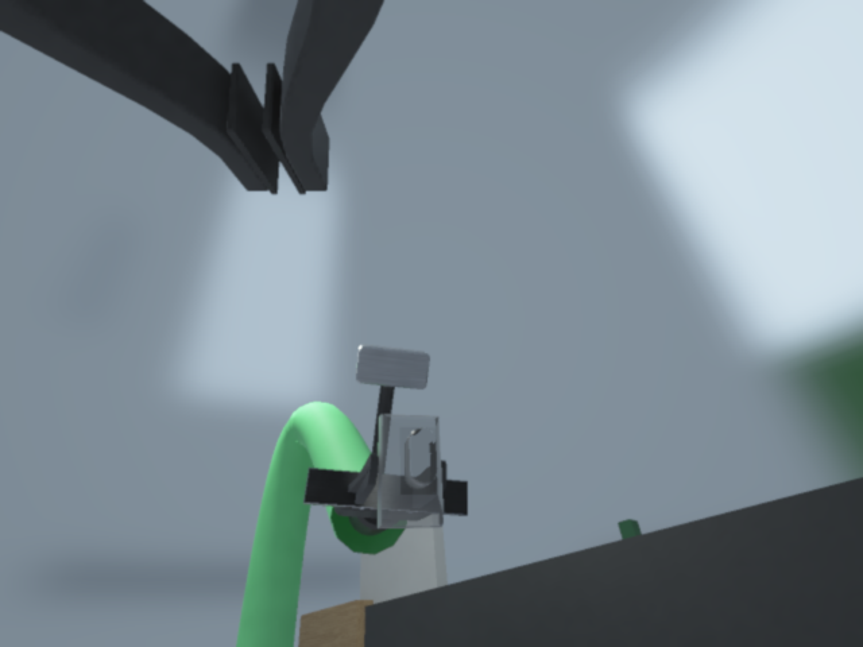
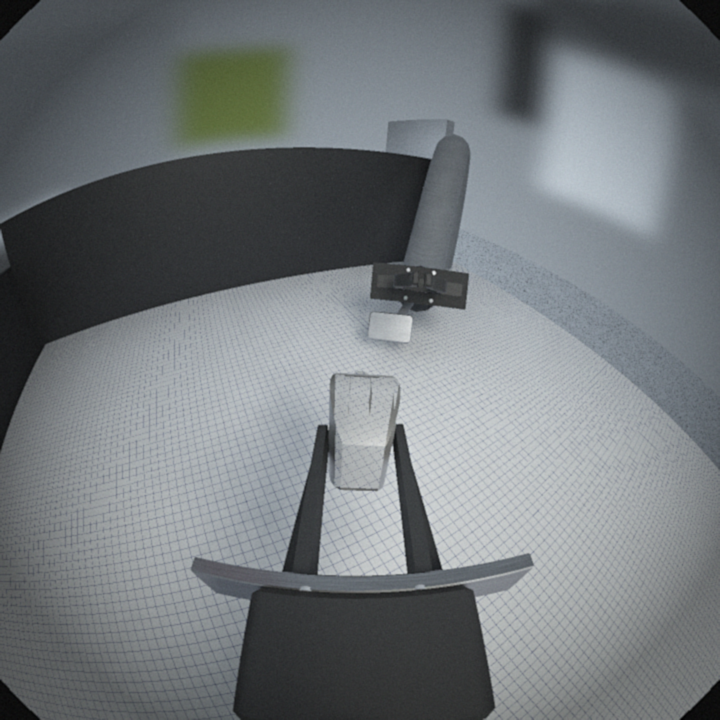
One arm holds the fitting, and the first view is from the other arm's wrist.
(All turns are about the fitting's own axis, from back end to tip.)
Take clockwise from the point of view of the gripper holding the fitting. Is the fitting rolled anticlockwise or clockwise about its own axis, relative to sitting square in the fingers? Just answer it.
Clockwise
